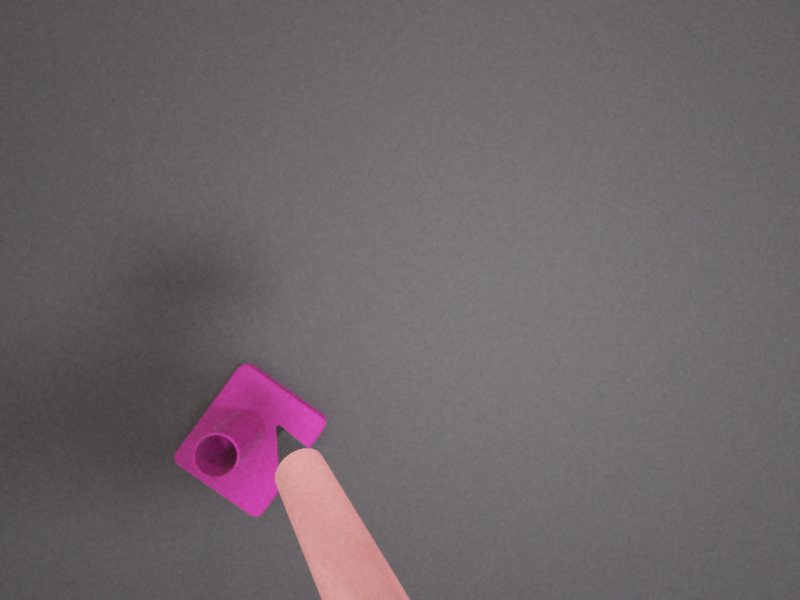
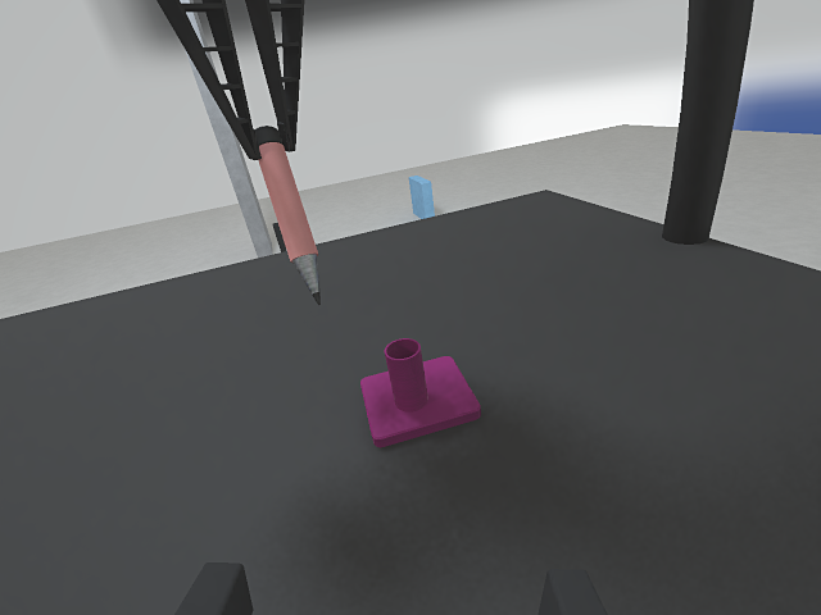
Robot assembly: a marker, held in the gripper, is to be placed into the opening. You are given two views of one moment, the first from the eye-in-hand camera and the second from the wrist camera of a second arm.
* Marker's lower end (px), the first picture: (278, 427)
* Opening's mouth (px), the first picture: (215, 455)
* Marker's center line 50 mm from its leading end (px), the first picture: (322, 514)
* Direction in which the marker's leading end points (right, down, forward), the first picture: [-0.51, -0.25, 0.82]
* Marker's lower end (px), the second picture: (319, 304)
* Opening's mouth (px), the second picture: (402, 348)
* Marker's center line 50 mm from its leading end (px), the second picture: (293, 224)
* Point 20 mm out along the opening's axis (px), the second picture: (397, 321)
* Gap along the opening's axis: 0.033 m
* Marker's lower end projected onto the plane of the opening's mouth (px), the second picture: (332, 350)
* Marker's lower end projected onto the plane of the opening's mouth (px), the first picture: (296, 405)
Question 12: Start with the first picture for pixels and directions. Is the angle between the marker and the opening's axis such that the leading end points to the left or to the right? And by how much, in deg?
Left, 28°
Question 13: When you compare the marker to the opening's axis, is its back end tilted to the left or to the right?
Right
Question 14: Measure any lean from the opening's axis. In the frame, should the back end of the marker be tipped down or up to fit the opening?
up
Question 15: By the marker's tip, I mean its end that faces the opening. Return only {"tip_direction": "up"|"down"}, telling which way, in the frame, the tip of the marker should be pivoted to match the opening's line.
{"tip_direction": "down"}
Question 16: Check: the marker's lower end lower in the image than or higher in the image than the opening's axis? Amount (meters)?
Higher, 0.024 m
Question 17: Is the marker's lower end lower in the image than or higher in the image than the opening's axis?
Higher
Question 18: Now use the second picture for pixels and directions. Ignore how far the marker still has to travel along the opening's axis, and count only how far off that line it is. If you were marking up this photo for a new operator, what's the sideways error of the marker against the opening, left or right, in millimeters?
Left, 42 mm
